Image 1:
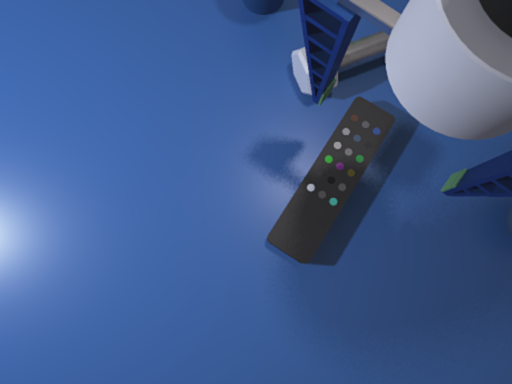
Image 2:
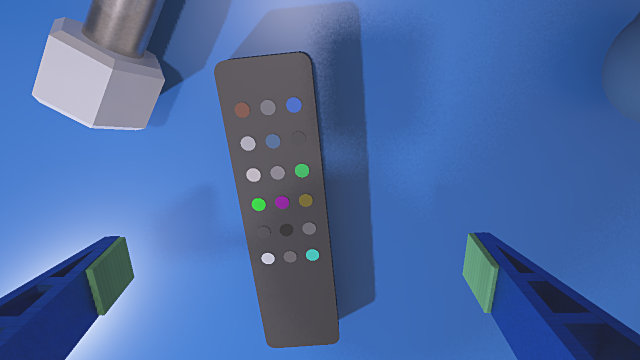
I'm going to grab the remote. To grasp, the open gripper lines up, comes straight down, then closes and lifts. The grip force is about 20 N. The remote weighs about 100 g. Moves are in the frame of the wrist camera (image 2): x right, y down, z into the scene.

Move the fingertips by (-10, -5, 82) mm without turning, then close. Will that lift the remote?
Yes

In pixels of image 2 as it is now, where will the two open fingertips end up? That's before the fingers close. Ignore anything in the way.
(189, 216) and (387, 213)
